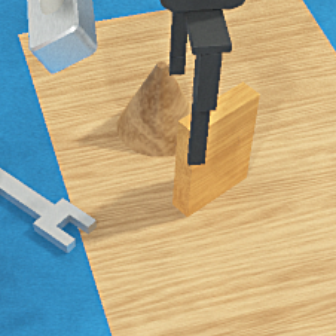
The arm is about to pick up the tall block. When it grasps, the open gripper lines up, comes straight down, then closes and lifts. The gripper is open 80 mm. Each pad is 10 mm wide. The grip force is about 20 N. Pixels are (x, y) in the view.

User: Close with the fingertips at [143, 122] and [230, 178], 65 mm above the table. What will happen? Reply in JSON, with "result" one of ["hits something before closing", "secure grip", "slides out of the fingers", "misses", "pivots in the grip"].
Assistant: {"result": "secure grip"}
